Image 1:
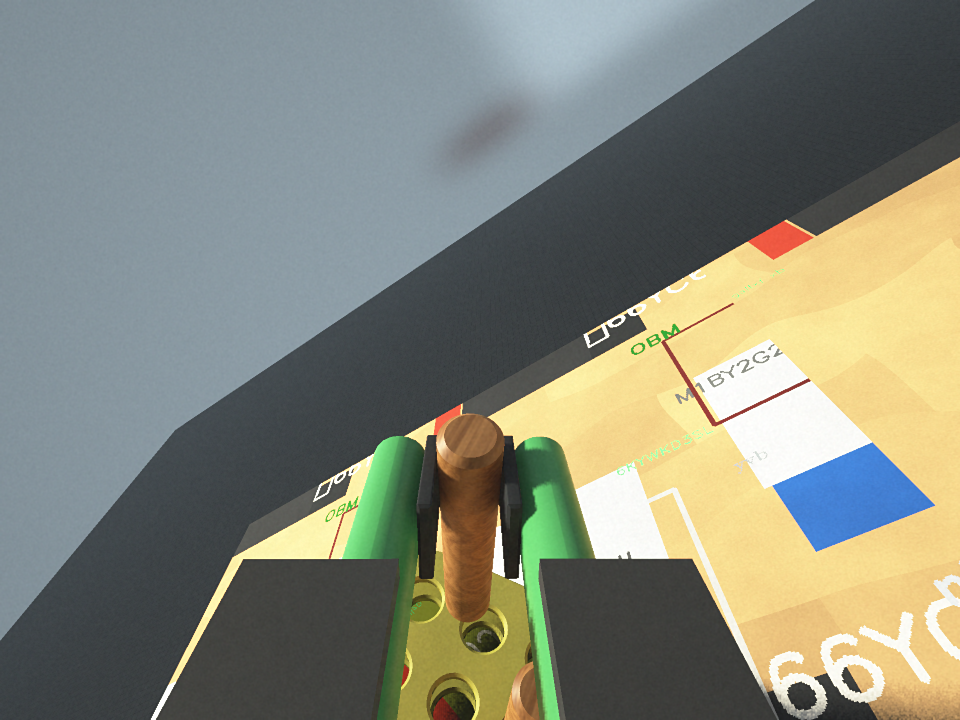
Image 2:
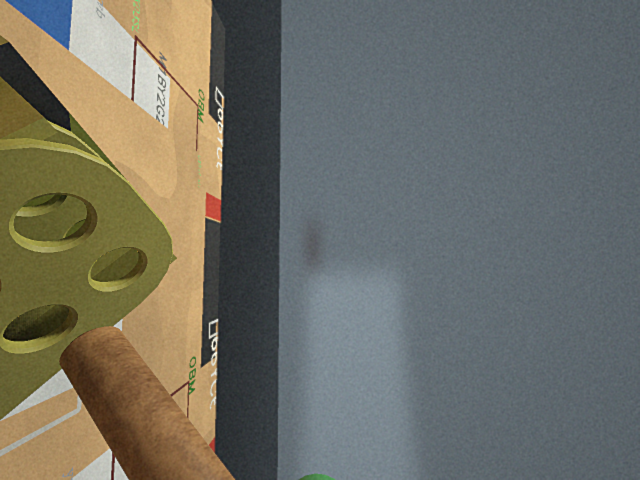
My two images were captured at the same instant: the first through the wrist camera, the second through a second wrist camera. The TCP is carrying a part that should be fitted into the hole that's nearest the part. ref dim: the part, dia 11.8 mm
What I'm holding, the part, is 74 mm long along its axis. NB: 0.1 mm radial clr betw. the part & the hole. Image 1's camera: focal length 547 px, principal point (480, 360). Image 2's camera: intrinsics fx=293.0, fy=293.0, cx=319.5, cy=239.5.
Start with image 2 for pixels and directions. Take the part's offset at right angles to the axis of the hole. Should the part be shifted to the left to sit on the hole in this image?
Yes
